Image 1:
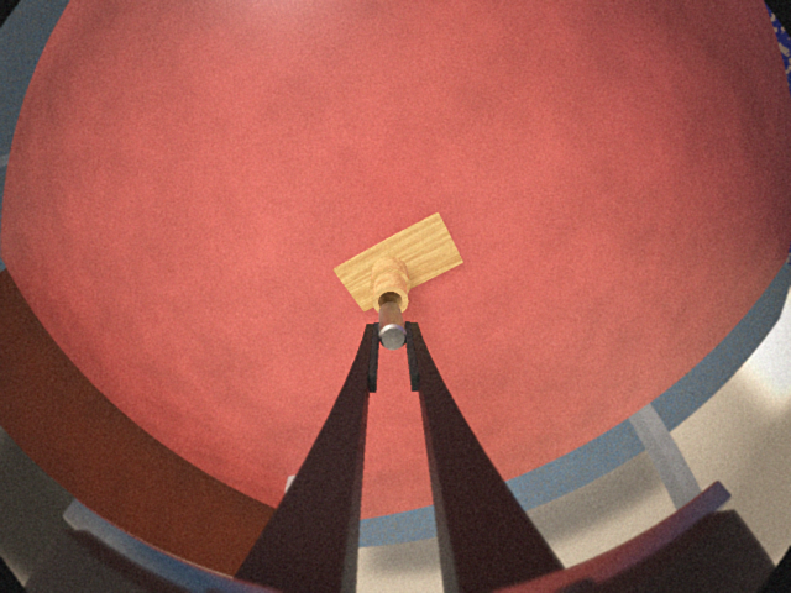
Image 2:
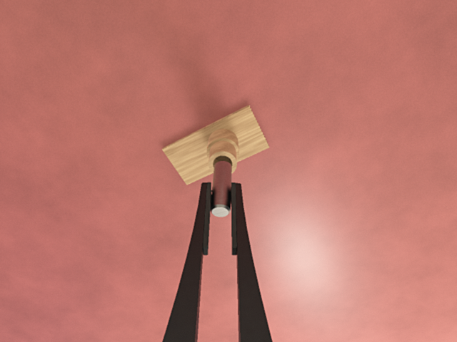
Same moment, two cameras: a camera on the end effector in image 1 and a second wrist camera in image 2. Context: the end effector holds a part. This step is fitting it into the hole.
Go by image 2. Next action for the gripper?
Tilt the part's rear end 17 degrees towards the camera, pivoting on its tip. Move the part 0.0020 m away from the camera. Then slide it straight in.
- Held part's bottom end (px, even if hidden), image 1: [390, 312]
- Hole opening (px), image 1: [390, 301]
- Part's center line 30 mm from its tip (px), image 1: [392, 335]
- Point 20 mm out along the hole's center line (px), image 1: [390, 326]
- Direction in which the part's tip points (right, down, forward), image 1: [-0.04, -0.23, 0.97]
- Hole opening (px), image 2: [222, 164]
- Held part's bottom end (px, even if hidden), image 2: [223, 166]
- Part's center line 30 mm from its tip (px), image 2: [220, 206]
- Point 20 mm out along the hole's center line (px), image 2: [222, 181]
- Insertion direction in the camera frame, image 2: [-0.01, -0.50, 0.87]
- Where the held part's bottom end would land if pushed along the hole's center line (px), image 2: [223, 161]
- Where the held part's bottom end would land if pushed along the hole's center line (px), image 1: [389, 305]
